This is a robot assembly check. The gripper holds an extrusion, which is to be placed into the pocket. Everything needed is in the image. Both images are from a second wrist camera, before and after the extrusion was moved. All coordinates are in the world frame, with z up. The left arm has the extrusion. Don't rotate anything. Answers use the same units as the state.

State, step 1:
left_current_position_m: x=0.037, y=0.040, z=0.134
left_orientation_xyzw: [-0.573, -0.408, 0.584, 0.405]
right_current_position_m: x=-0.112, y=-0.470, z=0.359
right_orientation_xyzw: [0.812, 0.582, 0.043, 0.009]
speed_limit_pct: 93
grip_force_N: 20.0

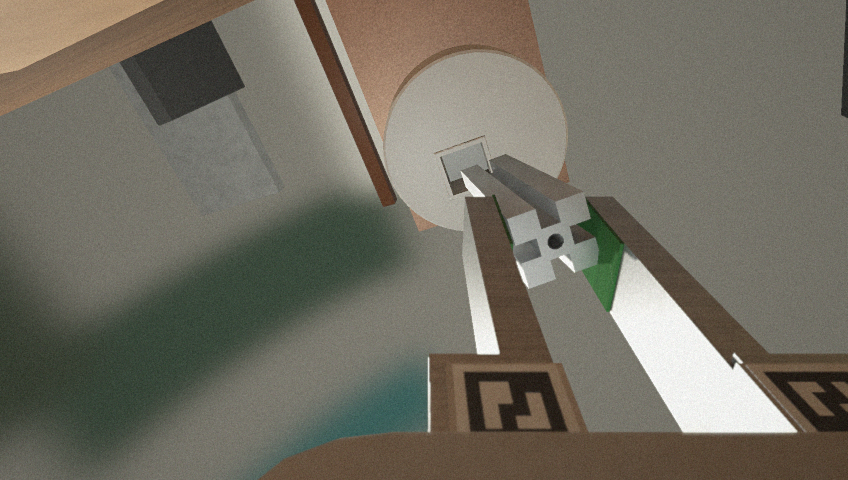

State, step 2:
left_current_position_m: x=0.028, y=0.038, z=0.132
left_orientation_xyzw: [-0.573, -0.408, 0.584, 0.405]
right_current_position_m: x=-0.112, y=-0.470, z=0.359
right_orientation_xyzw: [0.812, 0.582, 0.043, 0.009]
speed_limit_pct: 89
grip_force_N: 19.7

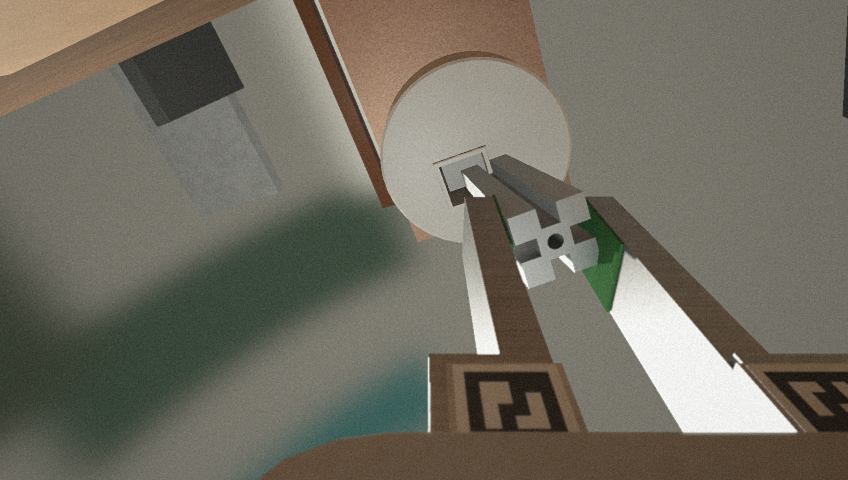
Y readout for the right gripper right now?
-0.470

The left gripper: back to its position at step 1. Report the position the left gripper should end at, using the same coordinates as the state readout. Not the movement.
x=0.037, y=0.040, z=0.134

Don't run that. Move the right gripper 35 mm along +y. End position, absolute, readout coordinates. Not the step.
x=-0.112, y=-0.435, z=0.359
